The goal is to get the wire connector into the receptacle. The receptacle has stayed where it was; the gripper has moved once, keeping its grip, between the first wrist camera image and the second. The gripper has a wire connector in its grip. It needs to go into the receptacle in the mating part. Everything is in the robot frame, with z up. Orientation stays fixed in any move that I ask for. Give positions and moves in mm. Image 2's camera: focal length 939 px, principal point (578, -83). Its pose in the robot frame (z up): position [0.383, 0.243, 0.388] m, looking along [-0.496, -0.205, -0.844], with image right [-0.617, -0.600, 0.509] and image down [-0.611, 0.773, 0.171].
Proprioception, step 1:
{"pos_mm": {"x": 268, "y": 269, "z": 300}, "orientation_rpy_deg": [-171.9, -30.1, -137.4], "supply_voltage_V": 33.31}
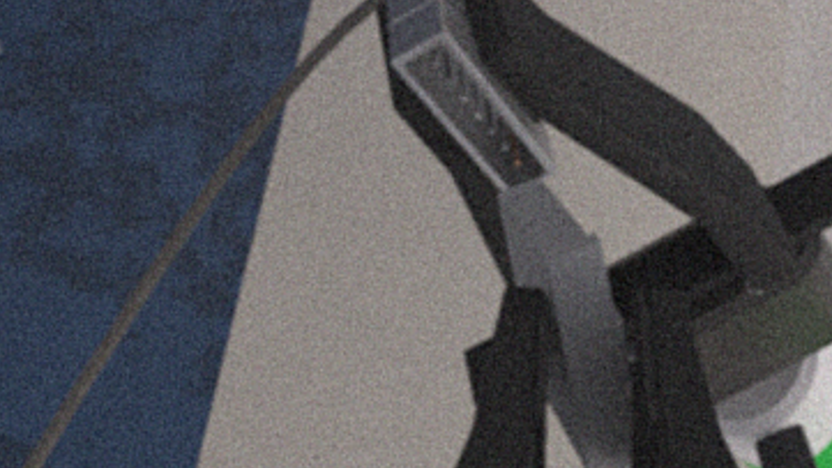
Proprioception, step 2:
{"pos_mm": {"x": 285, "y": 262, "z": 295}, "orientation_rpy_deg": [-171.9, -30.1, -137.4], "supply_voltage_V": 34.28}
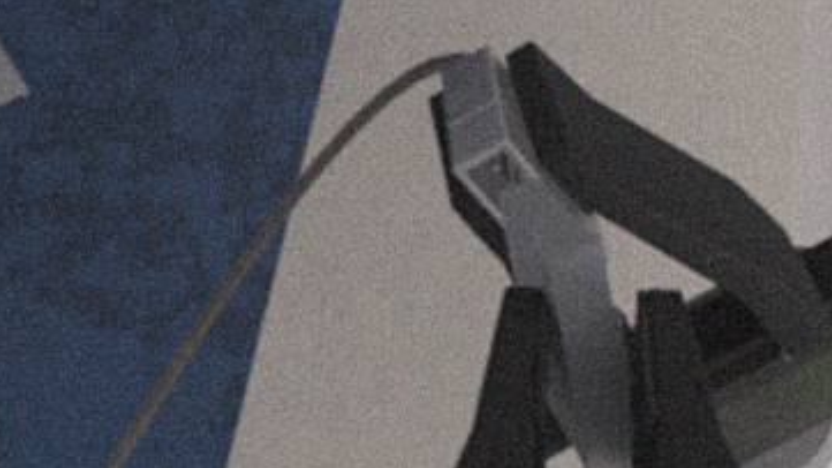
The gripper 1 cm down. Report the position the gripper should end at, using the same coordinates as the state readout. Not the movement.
{"x": 285, "y": 262, "z": 285}
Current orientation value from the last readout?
[-171.9, -30.1, -137.4]
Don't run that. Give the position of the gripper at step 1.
{"x": 268, "y": 269, "z": 300}
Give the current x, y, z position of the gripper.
{"x": 285, "y": 262, "z": 295}
